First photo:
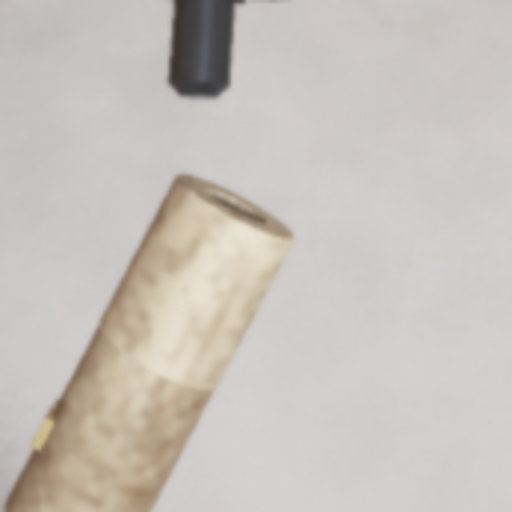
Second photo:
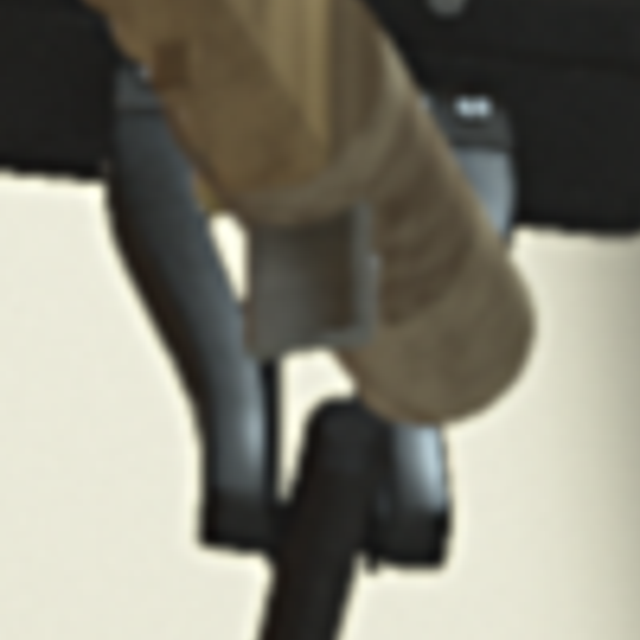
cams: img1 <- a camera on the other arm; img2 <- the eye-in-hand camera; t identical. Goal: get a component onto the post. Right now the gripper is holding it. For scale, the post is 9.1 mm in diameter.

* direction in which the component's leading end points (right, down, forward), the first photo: [0.47, -0.88, 0.03]
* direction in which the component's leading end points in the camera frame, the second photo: [0.29, 0.56, 0.78]
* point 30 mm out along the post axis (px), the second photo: (395, 234)
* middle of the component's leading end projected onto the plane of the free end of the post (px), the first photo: (242, 99)
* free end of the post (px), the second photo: (350, 422)
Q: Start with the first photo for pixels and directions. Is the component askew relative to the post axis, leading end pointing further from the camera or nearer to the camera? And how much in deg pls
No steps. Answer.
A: 13° nearer
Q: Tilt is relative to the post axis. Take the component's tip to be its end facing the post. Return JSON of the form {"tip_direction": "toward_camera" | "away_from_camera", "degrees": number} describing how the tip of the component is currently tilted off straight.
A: {"tip_direction": "toward_camera", "degrees": 13}
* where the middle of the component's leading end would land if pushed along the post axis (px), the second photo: (415, 422)
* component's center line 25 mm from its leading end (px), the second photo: (365, 218)
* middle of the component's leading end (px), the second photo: (439, 332)
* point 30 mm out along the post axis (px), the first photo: (182, 313)
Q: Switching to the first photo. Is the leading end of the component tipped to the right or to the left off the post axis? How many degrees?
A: 24° right
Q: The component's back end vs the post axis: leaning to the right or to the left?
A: left
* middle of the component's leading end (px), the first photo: (235, 205)
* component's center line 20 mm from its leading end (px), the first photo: (169, 332)
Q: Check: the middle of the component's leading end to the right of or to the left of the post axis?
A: right
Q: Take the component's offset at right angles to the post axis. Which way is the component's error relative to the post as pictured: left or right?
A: Right
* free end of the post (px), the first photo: (197, 96)
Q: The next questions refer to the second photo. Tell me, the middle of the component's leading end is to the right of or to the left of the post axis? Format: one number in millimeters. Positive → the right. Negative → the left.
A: 6.1
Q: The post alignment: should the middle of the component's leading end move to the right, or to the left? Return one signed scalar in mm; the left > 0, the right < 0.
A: 6.1
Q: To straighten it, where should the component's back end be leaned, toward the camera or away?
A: It should be leaned away from the camera.
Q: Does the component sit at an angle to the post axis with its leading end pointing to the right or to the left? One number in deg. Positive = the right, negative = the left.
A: 21
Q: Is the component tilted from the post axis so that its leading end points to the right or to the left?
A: right
